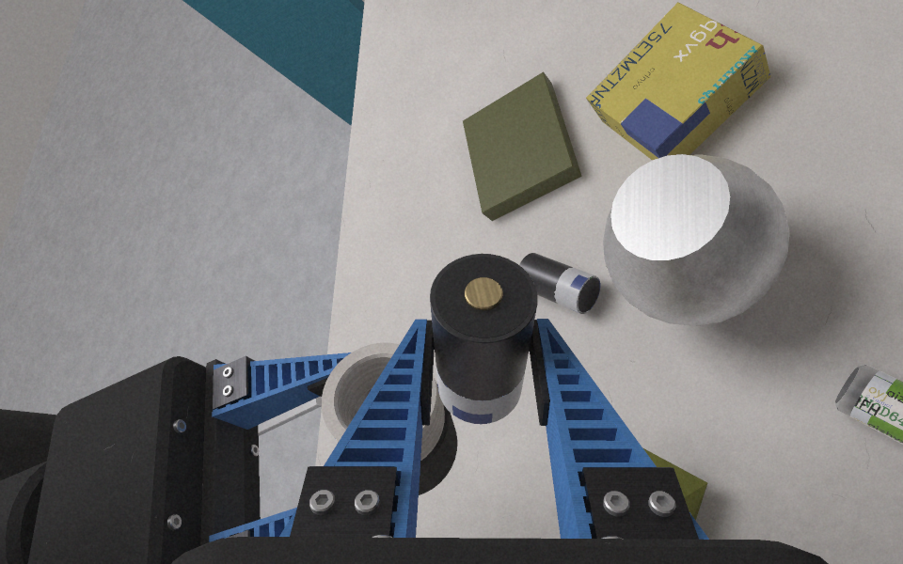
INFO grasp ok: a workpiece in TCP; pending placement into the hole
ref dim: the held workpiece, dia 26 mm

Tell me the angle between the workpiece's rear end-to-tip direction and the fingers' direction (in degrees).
70°

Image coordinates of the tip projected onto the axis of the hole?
[375, 389]

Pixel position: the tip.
[479, 384]

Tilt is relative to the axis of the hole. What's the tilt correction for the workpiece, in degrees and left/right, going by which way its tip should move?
5° right

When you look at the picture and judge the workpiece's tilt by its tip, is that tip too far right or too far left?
The tip is too far left.

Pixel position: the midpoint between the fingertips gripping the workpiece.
[481, 331]

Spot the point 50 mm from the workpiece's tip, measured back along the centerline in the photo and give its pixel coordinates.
[483, 295]

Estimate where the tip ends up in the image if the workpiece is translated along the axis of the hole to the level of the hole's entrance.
[480, 389]

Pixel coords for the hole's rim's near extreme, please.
[390, 433]

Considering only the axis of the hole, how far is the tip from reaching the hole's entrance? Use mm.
4 mm

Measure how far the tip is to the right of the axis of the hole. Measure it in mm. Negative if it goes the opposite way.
31

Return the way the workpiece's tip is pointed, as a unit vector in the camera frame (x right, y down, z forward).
[0.02, 0.58, 0.82]

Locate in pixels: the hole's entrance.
[378, 394]
